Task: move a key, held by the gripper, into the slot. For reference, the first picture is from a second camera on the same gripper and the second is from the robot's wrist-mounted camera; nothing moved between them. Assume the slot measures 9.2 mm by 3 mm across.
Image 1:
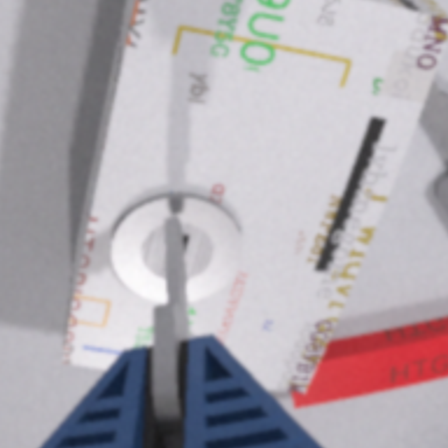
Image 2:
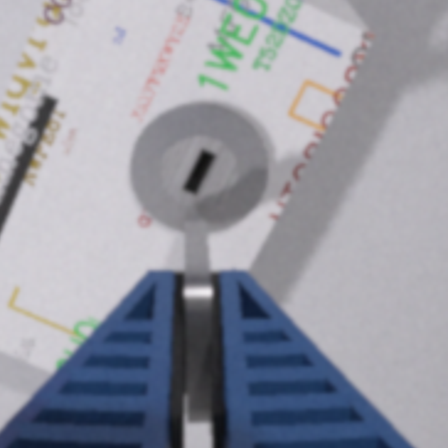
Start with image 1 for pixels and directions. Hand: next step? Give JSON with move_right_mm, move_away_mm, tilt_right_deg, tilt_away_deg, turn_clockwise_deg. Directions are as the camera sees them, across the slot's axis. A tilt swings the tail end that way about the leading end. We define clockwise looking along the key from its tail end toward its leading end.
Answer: {"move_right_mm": 0.1, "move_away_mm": 8.3, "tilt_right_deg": 1, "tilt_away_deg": -5, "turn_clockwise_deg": 25}

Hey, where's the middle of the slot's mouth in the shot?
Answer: (177, 252)

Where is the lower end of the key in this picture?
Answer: (175, 223)

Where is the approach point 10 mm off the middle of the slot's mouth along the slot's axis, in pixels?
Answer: (179, 284)

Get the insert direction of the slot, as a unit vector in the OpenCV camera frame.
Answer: [-0.04, -0.41, 0.91]

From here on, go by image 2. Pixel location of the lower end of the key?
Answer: (192, 216)

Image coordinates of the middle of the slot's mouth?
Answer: (199, 172)

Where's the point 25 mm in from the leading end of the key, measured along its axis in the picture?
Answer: (194, 271)

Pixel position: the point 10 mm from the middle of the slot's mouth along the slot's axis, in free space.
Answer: (198, 194)

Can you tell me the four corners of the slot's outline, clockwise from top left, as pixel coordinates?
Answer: (202, 148), (217, 154), (196, 195), (181, 189)

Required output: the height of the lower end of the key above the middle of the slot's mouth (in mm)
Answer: 2

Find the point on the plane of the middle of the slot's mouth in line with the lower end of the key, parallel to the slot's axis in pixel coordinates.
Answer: (192, 211)

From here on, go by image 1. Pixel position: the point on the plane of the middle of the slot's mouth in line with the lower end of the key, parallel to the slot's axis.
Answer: (174, 217)
